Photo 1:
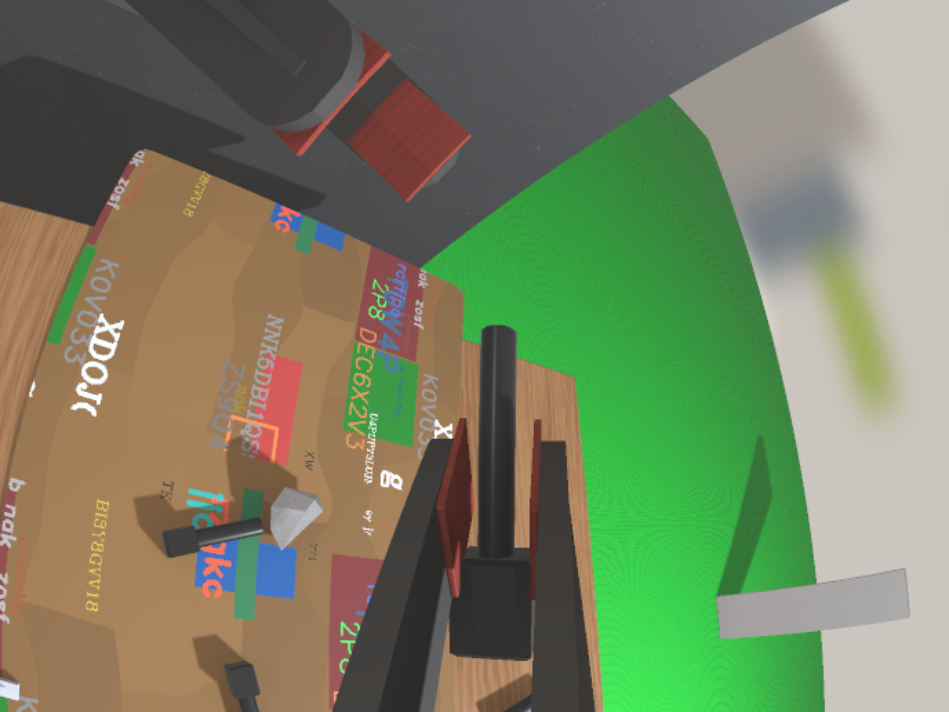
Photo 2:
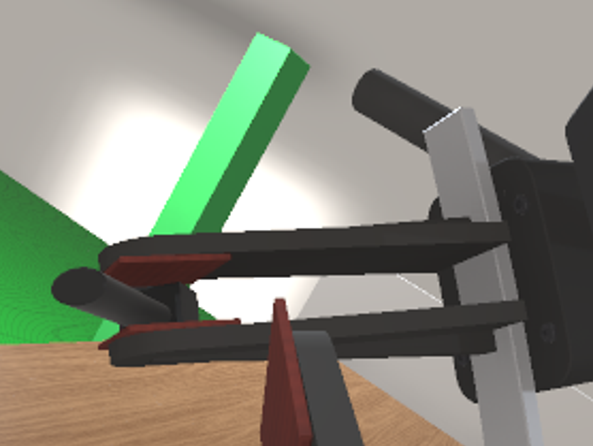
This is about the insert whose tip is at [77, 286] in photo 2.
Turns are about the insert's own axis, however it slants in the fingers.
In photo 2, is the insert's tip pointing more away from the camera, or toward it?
Toward

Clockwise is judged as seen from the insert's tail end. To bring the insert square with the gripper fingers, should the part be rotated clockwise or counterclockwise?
Clockwise
